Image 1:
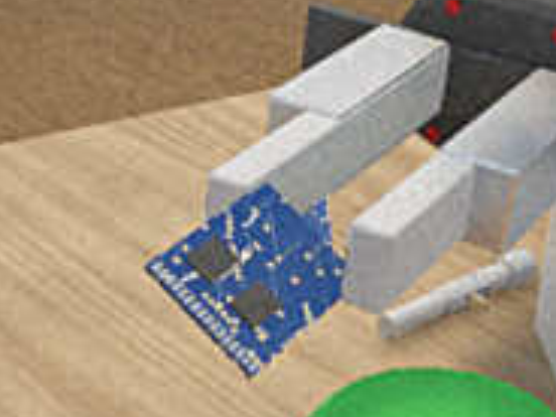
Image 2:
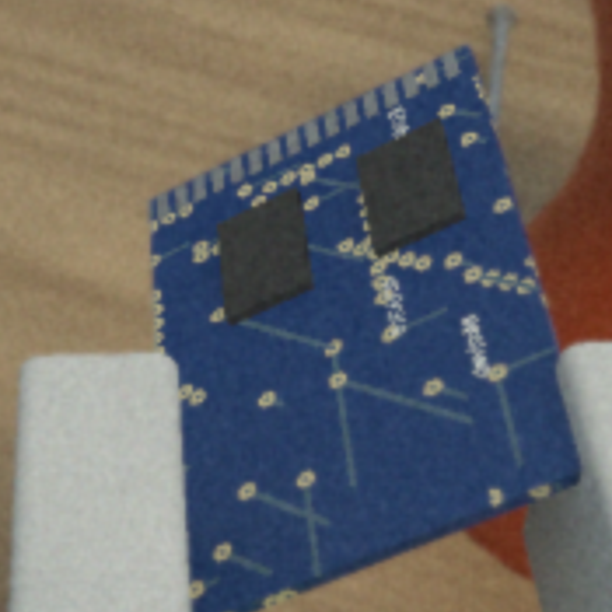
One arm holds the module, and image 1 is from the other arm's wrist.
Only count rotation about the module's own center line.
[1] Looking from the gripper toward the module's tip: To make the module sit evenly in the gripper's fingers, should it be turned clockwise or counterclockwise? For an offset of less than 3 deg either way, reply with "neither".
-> clockwise
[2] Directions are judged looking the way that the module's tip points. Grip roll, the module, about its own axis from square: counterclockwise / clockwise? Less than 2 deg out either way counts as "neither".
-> counterclockwise
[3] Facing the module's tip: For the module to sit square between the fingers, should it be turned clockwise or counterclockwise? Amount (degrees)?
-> counterclockwise, 31 deg
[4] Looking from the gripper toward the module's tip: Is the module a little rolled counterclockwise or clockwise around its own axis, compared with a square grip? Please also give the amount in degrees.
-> counterclockwise, 31 deg
